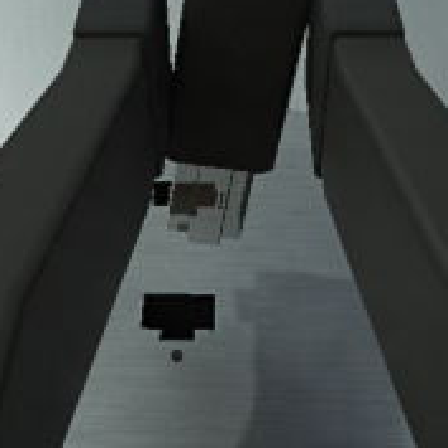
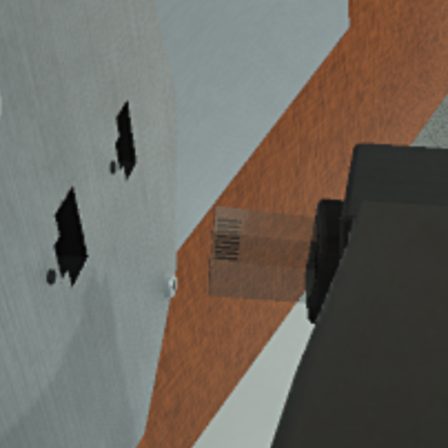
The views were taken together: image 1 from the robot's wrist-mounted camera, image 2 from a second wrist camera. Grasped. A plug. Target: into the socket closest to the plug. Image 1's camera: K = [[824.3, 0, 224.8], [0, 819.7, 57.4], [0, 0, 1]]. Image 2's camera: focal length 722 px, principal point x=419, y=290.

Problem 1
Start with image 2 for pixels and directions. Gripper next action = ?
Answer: Swing the plug's tail end 10° toward the viewer, pivoting on its leading end. Move the plug 0.6 mm toward the top of the picture and 5.2 mm toward the viewer. Then guide it straight in.
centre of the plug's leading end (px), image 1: x=203, y=221
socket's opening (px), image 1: x=178, y=311
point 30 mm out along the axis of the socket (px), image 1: x=180, y=182
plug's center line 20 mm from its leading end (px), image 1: x=223, y=117
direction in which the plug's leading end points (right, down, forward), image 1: [-0.16, 0.87, 0.47]
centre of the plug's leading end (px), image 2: x=211, y=251
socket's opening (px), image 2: x=72, y=237
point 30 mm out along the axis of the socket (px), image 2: x=293, y=253
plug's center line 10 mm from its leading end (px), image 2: x=279, y=257
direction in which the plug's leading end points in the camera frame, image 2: [-0.96, -0.08, -0.27]
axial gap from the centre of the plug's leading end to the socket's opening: 17.7 mm
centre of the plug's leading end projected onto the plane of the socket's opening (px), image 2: x=85, y=242
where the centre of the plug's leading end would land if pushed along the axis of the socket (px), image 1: x=200, y=293
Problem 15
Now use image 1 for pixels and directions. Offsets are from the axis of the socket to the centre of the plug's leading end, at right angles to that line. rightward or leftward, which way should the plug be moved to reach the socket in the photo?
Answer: leftward
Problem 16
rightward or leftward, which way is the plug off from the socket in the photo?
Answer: rightward
